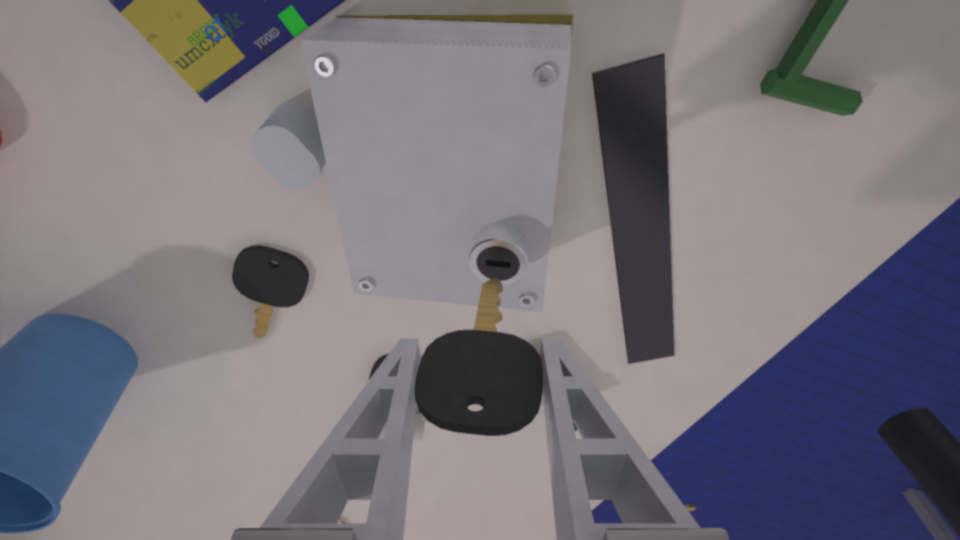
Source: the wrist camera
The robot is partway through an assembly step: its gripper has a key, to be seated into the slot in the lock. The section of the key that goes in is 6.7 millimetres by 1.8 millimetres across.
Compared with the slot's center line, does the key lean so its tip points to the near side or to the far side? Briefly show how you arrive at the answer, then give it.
If it were straight, the key would be seen about 40° from end-on
It's seen about 37° from end-on
Its back end leans 40 - 37 = 3° to the near side, so its tip points to the far side
Answer: Far side
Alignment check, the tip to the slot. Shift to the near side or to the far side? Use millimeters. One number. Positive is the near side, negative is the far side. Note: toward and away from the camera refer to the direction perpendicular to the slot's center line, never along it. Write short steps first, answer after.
Tip at x=495, y=281, slot at x=497, y=263
Gap along the axis ≈ 6.2 mm
Pushed straight in, it lands at x=497, y=267
Its miss has a component of 3.8 px to the far side
Scale that way ≈ 2.71 px/mm
Offset = 3.8 / 2.71 = 1.4 mm
Answer: +1.4
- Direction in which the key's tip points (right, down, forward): [0.12, -0.58, 0.81]
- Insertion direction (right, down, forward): [0.14, -0.62, 0.77]
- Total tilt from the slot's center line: 3 deg
